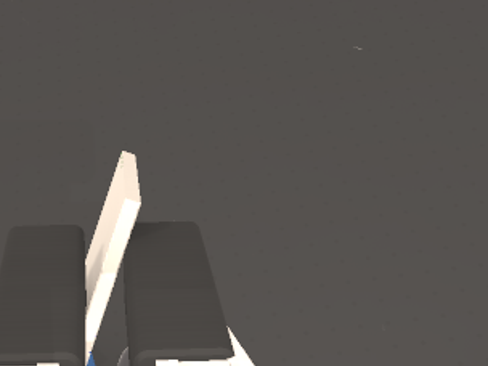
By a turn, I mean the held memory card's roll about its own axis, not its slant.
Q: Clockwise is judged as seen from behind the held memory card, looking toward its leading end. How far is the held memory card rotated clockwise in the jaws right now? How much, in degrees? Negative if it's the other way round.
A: 19.7
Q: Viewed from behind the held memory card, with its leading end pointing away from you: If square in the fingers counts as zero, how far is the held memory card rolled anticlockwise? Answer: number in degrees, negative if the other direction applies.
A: -19.7
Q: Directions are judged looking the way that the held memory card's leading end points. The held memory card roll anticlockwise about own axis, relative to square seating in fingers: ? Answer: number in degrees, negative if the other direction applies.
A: -19.7
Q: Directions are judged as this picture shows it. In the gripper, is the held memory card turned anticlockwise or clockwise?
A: Clockwise
